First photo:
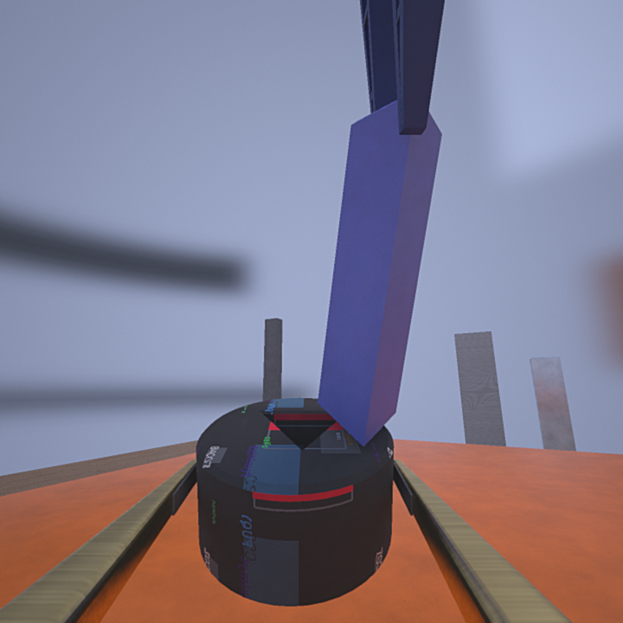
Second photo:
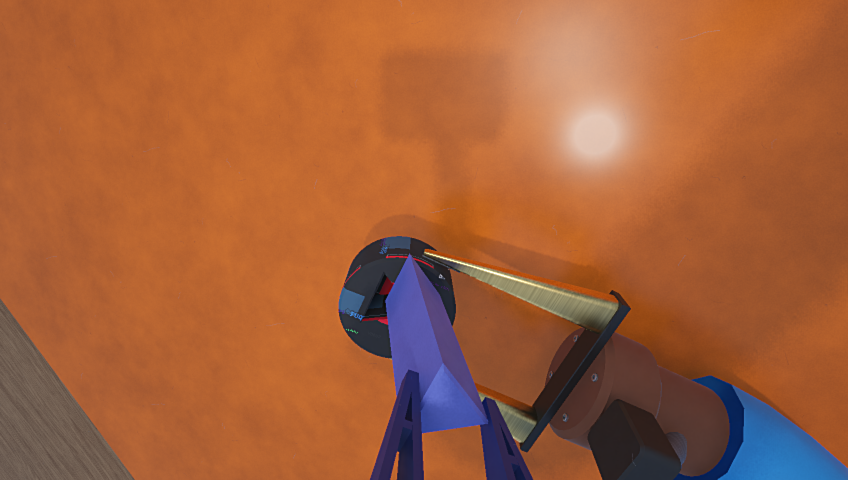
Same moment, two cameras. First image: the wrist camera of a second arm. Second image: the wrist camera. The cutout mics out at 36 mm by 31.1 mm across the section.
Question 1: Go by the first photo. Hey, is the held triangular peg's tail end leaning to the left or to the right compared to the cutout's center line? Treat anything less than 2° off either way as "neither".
right
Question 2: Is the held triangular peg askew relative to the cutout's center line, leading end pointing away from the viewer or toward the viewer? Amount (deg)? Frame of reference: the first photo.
5° away
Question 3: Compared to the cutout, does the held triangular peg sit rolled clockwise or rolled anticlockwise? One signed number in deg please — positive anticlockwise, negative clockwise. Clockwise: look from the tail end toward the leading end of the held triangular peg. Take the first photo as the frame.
-3
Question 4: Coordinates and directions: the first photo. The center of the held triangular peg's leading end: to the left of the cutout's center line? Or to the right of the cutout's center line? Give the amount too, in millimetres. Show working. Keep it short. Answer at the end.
Leading end at (358, 421), cutout at (303, 421)
Gap along the axis ≈ 2.6 mm
Pushed straight in, it lands at (358, 428)
Its miss has a component of 54.4 px to the right
Scale that way ≈ 2.57 px/mm
Offset = 54.4 / 2.57 = 21.2 mm
Answer: 21.2 mm right
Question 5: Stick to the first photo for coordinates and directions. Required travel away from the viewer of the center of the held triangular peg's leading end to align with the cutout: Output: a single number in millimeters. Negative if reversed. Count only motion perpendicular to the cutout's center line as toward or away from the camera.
4.7
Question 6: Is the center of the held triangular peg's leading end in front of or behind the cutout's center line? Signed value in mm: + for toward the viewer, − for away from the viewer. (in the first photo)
4.7
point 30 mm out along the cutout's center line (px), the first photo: (303, 347)
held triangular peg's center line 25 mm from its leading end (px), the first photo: (367, 359)
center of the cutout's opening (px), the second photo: (388, 304)
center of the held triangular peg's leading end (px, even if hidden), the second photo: (411, 282)
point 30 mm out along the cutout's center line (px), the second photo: (385, 333)
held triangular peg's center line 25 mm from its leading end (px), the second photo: (416, 301)
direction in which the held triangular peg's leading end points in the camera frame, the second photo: [-0.14, -0.30, 0.94]
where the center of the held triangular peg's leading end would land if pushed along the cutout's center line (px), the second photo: (411, 280)
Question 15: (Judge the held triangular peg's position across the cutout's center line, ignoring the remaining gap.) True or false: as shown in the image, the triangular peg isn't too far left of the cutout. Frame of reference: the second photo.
True
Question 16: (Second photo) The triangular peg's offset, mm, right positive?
12.5 mm
